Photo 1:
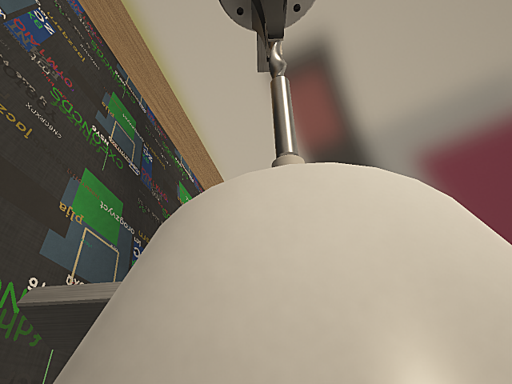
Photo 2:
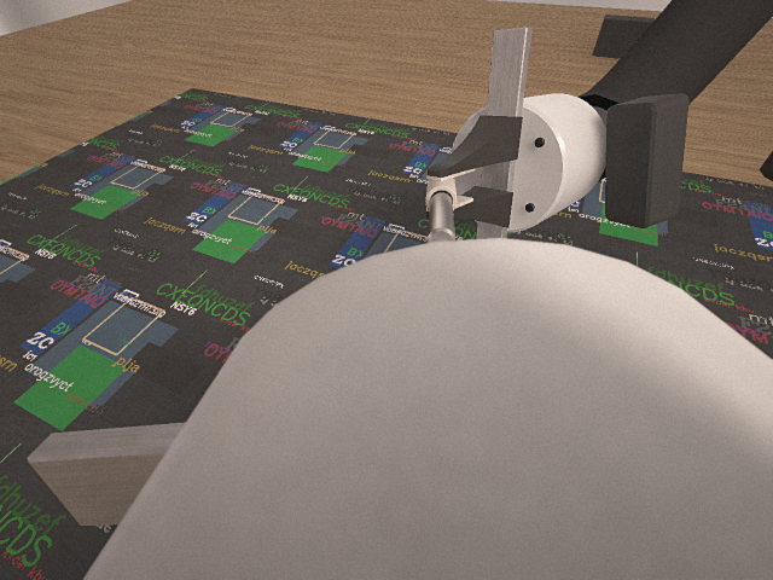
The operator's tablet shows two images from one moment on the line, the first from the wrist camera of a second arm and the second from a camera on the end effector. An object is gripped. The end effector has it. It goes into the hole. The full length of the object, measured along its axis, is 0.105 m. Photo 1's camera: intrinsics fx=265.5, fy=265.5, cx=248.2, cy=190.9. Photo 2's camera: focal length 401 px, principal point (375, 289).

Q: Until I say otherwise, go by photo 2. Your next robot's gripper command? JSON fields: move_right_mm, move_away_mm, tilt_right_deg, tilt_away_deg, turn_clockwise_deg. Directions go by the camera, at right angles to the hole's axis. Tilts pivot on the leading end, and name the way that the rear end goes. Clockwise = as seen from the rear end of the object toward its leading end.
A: {"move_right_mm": 0.0, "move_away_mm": 0.0, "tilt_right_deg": 0, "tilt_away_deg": 0, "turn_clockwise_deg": 0}
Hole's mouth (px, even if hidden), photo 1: (287, 163)
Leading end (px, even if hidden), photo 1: (287, 160)
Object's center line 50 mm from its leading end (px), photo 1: (279, 78)
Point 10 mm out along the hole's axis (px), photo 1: (285, 144)
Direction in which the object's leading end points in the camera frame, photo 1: [0.02, 0.89, -0.46]
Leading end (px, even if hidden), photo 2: (441, 202)
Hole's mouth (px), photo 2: (441, 201)
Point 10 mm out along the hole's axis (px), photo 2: (441, 208)
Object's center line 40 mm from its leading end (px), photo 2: (441, 234)
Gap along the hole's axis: 2 mm
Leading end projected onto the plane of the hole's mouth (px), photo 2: (441, 201)
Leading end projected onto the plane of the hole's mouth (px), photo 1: (287, 163)

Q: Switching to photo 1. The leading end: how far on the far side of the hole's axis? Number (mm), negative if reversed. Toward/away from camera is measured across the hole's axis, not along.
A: 0
